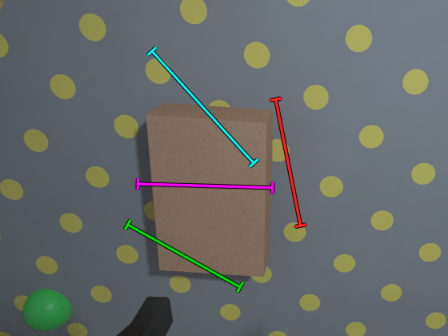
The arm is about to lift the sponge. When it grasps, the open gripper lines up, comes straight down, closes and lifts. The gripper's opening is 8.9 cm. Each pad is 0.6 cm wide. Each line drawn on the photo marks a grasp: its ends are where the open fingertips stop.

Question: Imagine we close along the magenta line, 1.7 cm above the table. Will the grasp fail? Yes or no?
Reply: No
